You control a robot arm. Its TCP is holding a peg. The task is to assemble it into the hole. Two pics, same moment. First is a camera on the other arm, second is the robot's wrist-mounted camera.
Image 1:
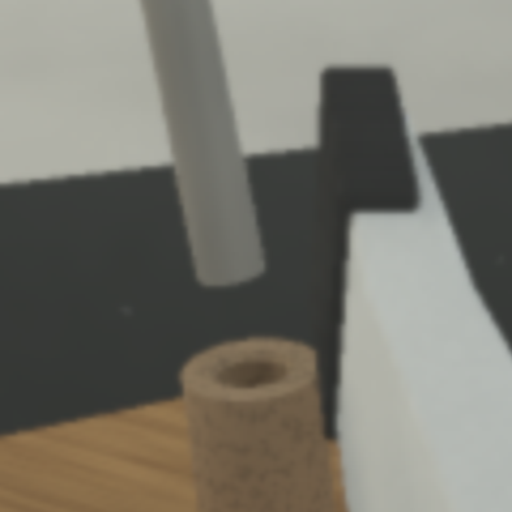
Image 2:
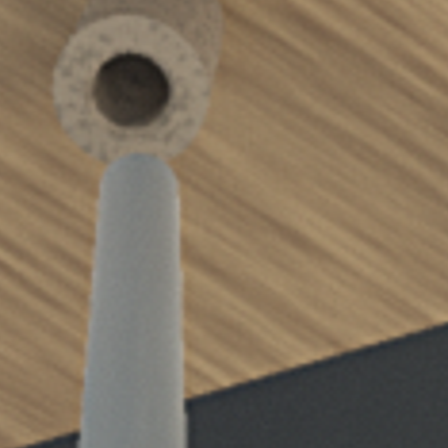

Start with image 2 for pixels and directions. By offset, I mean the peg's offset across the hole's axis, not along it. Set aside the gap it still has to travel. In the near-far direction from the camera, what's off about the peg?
It's too far from the camera.

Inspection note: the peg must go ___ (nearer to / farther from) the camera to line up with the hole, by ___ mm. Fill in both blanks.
Nearer to, 7.1 mm

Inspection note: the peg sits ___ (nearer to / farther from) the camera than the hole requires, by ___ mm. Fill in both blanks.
Farther from, 7.1 mm

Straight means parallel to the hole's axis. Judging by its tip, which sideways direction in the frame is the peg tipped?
Left

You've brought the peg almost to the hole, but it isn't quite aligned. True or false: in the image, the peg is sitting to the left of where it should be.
False

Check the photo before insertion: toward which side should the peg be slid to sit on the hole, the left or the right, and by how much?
The left, 4.7 mm

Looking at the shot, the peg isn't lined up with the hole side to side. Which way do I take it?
Left
